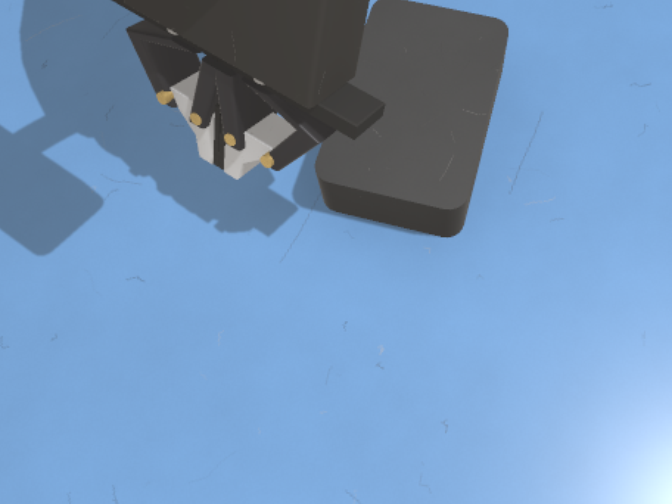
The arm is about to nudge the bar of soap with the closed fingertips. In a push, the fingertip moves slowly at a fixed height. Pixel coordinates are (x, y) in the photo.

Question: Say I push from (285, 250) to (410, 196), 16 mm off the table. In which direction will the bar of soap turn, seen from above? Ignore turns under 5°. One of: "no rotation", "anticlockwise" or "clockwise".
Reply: anticlockwise
